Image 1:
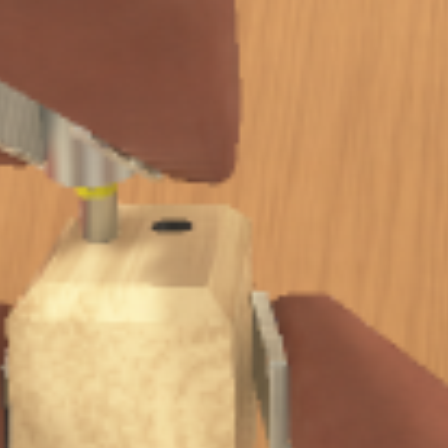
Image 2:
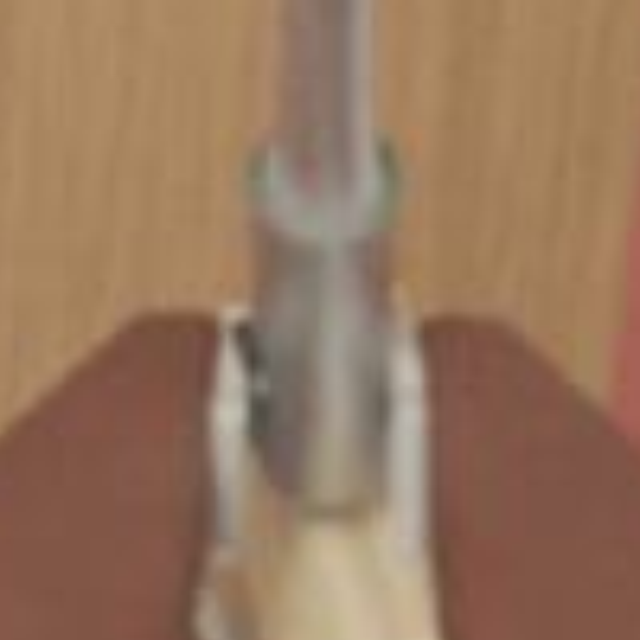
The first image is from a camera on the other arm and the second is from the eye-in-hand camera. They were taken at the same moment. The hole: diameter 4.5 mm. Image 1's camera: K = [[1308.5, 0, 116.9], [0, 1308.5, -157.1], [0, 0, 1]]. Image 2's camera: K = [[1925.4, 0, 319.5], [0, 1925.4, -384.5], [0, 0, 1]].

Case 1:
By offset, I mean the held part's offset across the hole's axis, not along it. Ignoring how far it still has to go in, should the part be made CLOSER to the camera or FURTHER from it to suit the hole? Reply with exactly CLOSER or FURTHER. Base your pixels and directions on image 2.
FURTHER
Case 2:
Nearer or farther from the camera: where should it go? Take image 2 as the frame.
farther
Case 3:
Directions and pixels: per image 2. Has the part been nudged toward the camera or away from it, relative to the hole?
Toward it
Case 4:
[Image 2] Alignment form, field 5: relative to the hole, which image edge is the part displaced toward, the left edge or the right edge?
Left edge
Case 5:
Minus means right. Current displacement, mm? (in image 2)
5 mm
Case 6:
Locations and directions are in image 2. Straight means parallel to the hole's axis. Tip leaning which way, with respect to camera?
Away from the camera.
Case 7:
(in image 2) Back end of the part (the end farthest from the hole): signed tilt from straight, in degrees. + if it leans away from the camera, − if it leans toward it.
-8.4°
